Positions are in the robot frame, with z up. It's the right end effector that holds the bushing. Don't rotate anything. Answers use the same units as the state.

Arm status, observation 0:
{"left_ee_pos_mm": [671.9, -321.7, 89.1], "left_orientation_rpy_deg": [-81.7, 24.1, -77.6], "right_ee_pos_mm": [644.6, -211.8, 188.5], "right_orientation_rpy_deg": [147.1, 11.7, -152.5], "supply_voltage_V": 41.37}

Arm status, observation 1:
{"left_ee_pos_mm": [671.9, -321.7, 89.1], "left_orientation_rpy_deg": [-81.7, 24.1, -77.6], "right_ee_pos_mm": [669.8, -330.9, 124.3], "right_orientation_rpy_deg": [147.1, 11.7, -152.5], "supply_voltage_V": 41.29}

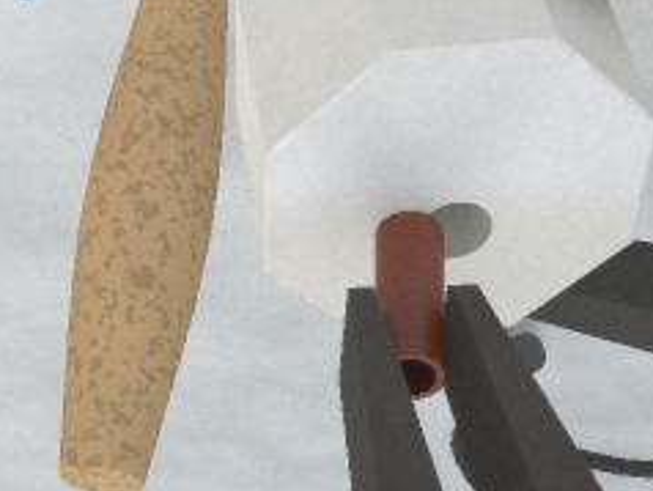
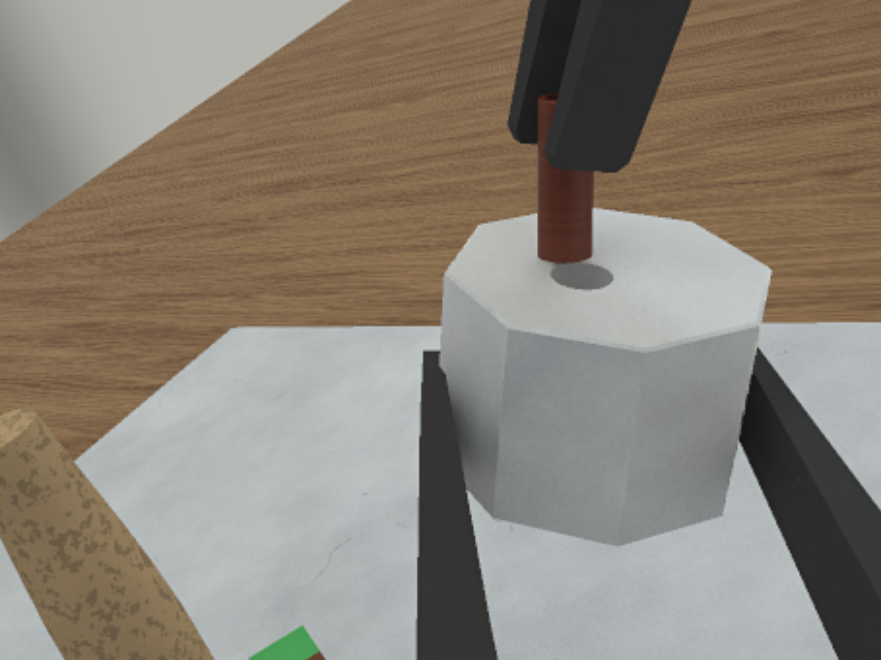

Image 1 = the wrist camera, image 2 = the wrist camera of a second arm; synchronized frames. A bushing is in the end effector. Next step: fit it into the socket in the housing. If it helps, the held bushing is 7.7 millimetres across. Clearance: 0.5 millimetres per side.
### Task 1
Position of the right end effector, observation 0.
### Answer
[644.6, -211.8, 188.5]
